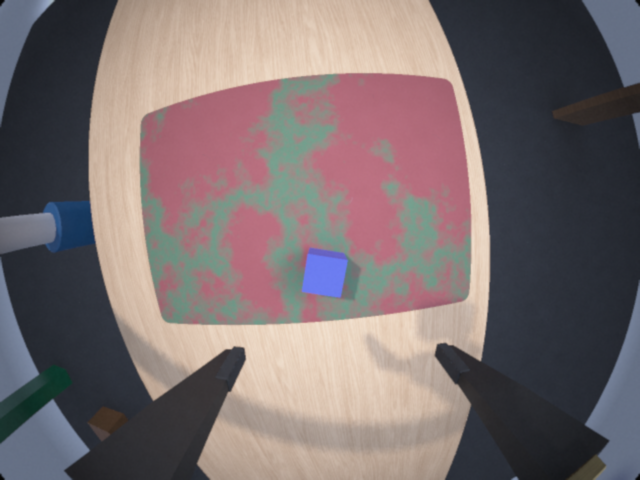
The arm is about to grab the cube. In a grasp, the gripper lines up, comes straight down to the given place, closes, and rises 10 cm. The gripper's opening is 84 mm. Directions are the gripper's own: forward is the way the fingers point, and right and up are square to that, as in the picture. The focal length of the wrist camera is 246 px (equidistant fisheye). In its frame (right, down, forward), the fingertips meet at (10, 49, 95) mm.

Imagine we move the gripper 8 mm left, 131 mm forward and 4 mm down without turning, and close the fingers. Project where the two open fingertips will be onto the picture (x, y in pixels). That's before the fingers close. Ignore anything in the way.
(278, 278) and (367, 278)

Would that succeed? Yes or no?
No
